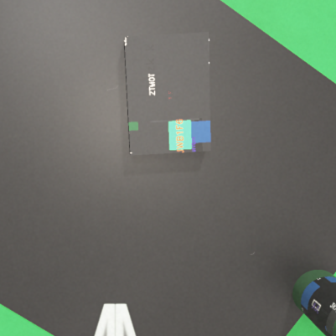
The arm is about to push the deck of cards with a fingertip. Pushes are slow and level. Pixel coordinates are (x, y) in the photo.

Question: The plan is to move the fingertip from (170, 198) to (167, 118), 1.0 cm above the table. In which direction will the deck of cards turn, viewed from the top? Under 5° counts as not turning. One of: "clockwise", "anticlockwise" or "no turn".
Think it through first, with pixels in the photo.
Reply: In the photo, it goes mostly up.
The center of mass is at (167, 95).
The push's line passes through the center of mass.
Pushing up, through the center of mass, slides it with almost no turn.
Answer: no turn
